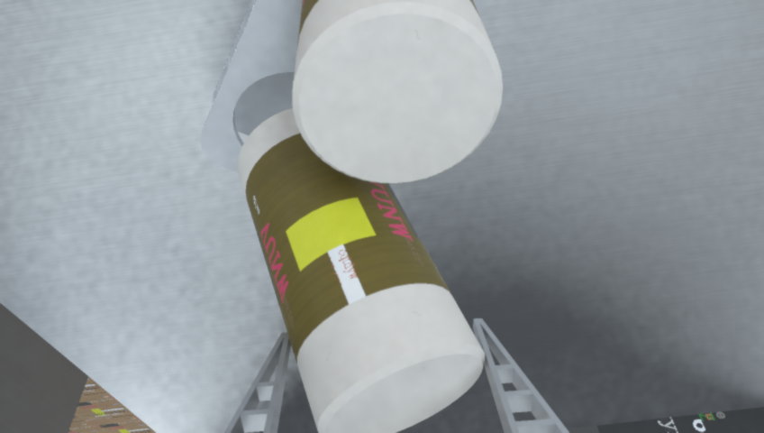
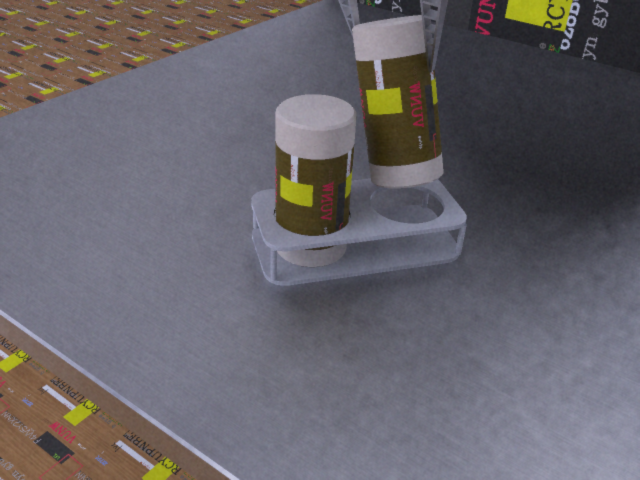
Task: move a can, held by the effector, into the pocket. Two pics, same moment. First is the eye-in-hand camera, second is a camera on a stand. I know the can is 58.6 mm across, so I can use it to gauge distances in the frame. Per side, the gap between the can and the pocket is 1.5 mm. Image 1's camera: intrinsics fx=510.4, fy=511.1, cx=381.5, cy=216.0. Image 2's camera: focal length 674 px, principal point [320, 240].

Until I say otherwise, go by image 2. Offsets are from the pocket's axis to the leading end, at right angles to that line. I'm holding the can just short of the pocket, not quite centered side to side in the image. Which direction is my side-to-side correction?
Rightward.
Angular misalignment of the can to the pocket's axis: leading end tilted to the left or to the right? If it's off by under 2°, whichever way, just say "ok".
Right
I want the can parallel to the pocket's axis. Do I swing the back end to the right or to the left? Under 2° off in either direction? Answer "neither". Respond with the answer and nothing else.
Right
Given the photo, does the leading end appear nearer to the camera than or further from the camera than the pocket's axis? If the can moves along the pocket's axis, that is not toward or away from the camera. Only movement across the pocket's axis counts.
Further
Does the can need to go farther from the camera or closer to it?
Closer to the camera, by 2 mm.
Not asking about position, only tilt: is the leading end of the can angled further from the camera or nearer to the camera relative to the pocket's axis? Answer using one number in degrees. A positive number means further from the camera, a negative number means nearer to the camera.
-14
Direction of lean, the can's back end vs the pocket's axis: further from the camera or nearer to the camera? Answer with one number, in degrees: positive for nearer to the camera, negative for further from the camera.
-14
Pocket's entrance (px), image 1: [296, 128]
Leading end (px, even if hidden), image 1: [300, 156]
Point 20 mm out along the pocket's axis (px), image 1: [294, 153]
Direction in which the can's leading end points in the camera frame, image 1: [-0.37, -0.71, 0.60]
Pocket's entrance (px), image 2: [407, 202]
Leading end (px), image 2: [407, 178]
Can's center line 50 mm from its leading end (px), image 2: [400, 117]
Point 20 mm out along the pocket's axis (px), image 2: [410, 181]
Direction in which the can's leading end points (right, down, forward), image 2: [0.15, 0.93, 0.34]
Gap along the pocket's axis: 22 mm
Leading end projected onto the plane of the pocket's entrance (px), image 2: [404, 201]
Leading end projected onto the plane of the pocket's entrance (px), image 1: [303, 127]
